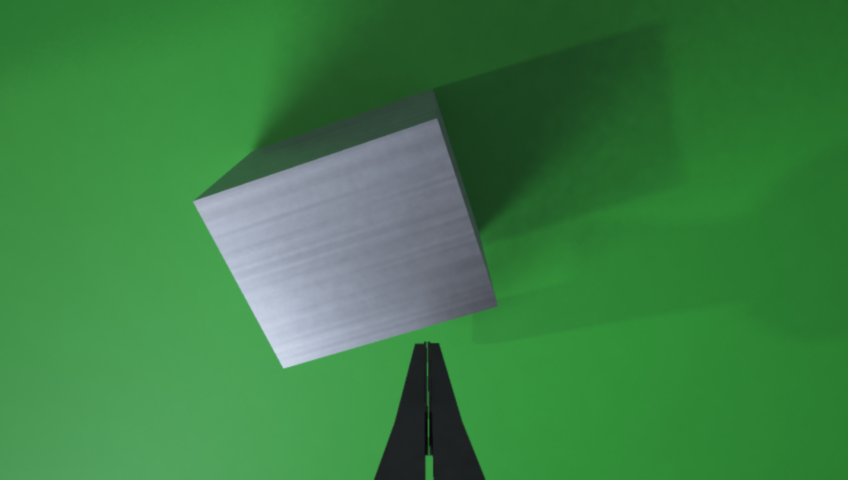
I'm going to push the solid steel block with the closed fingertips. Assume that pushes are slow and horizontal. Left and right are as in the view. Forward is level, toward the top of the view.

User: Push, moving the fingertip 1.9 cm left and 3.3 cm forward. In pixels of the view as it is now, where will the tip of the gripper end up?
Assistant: (351, 253)

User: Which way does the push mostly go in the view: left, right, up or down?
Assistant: up

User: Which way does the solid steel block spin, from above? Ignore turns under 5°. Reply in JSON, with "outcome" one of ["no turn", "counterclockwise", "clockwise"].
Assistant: {"outcome": "clockwise"}
